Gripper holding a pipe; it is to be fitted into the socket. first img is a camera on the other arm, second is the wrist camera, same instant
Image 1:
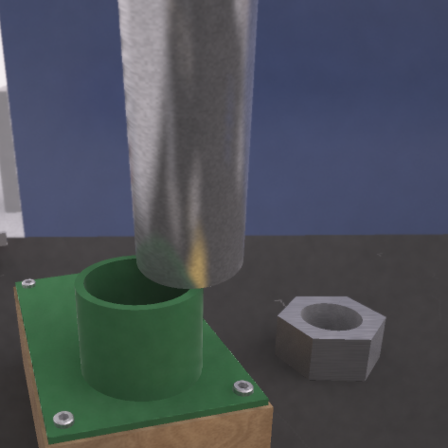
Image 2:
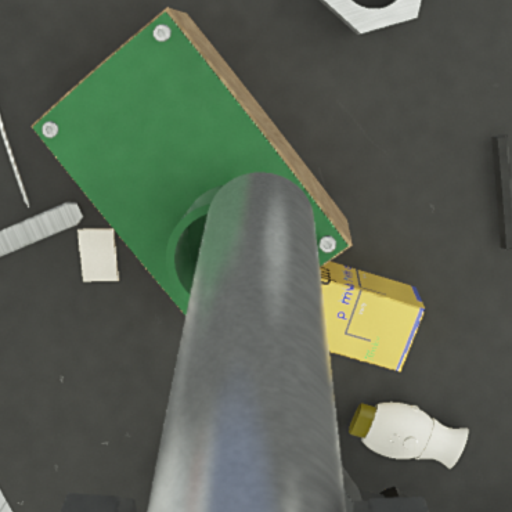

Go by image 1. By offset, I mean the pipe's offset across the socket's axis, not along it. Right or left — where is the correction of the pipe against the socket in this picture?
Left
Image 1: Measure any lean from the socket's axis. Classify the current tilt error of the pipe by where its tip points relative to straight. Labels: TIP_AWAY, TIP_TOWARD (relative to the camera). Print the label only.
TIP_AWAY
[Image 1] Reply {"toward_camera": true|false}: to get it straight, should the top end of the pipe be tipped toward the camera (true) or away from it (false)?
{"toward_camera": false}
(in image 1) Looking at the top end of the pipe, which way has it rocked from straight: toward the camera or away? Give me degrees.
Toward the camera, 11°
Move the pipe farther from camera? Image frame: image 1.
No
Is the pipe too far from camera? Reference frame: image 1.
Yes
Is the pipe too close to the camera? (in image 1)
No.
